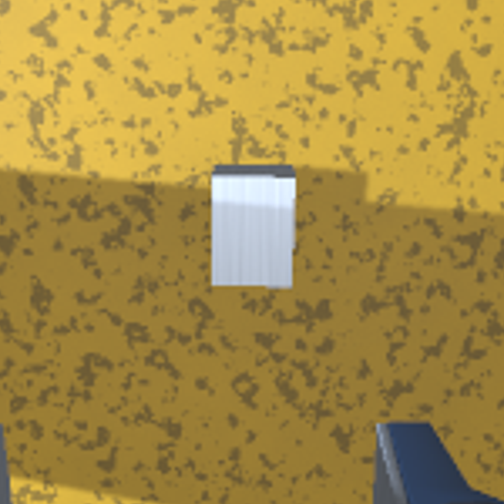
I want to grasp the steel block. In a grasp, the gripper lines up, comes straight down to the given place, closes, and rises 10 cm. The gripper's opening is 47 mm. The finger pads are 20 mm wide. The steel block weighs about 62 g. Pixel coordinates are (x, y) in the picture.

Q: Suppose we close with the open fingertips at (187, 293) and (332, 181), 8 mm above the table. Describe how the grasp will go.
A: It's held firmly, and lifts cleanly.
